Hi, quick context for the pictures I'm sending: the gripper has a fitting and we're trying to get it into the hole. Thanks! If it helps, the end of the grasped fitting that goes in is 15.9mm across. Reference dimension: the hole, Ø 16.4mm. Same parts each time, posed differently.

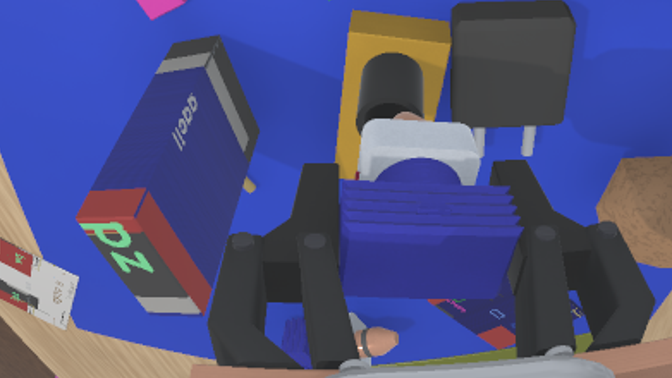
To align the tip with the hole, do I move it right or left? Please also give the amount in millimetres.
4 mm left
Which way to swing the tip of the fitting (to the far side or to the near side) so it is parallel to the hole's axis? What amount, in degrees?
6° to the near side
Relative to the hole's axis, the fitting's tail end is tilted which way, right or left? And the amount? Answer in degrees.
6° right
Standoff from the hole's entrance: 1 mm

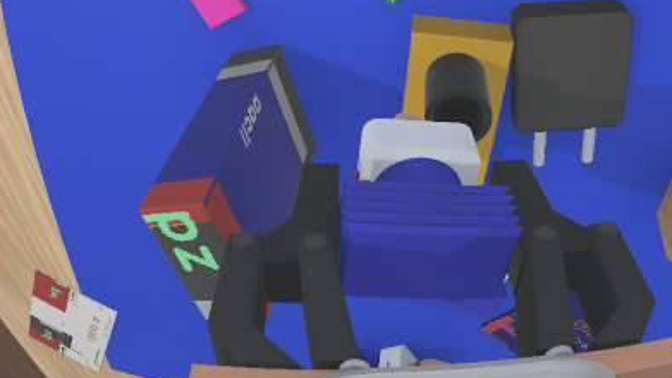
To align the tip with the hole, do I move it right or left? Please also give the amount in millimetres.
16 mm right
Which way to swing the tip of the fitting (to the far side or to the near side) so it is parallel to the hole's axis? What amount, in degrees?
1° to the far side
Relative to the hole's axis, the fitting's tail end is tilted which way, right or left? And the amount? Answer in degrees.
7° right
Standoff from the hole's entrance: 1 mm

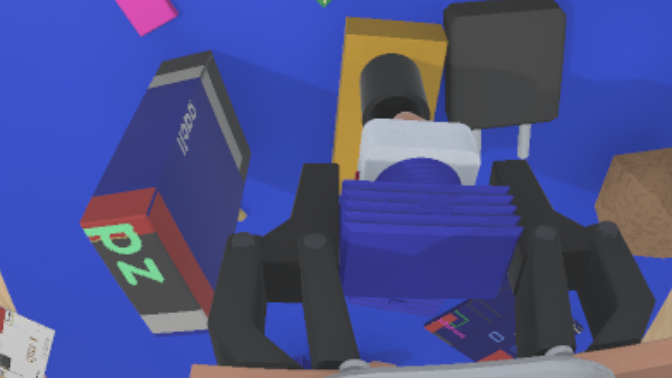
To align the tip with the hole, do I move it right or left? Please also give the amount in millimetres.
2 mm left
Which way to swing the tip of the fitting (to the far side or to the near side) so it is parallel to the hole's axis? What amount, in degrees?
1° to the far side
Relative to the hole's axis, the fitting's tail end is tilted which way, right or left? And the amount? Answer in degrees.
0°
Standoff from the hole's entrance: 1 mm

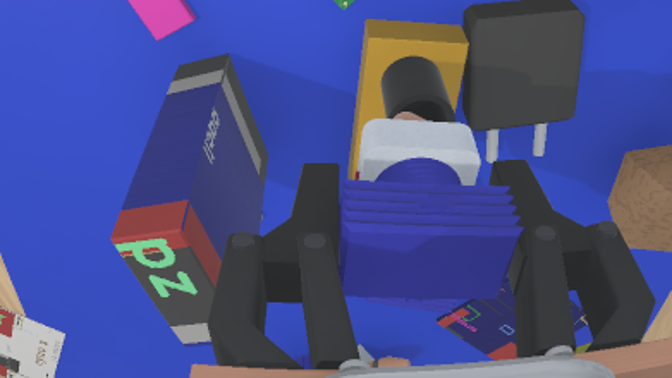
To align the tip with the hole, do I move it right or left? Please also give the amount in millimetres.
5 mm right
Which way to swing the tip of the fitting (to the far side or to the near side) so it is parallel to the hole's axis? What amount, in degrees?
0°
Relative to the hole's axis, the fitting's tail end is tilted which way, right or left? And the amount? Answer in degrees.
1° left
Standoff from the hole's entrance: 0 mm
